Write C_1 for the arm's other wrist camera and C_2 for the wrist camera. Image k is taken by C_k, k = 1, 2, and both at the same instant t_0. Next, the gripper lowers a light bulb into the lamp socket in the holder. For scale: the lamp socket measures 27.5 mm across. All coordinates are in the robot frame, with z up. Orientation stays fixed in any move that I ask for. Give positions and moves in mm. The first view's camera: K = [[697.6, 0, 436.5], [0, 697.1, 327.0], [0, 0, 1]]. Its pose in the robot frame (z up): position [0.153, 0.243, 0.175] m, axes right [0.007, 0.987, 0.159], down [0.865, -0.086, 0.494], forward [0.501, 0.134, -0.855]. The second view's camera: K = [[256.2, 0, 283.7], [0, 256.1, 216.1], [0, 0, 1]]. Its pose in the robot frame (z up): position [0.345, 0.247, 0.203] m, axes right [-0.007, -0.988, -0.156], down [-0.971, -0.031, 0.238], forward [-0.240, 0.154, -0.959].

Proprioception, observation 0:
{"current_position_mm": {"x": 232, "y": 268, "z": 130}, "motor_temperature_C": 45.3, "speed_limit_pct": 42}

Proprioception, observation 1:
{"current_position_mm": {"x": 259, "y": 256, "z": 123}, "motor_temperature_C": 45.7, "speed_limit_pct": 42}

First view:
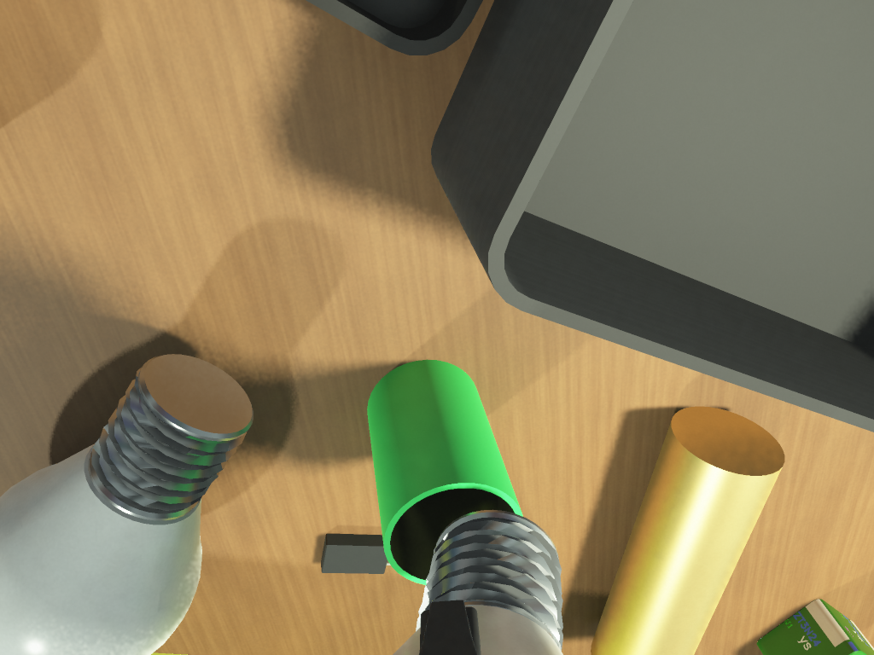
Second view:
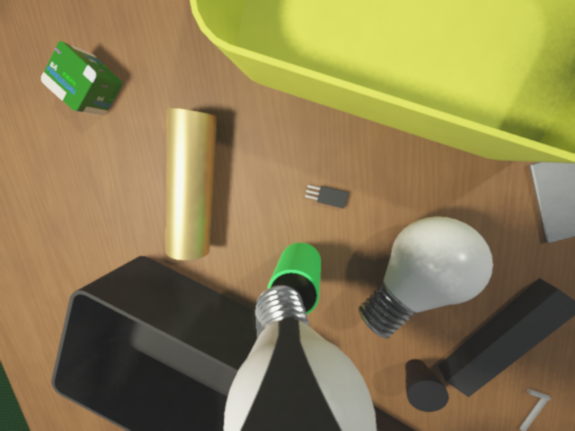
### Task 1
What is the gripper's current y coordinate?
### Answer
256
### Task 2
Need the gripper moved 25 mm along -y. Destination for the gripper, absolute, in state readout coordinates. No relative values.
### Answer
{"x": 259, "y": 231, "z": 123}
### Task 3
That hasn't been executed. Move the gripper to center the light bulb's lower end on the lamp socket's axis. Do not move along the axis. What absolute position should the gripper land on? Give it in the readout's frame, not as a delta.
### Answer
{"x": 261, "y": 249, "z": 123}
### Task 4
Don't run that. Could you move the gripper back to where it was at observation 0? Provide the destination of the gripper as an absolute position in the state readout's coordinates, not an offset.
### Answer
{"x": 232, "y": 268, "z": 130}
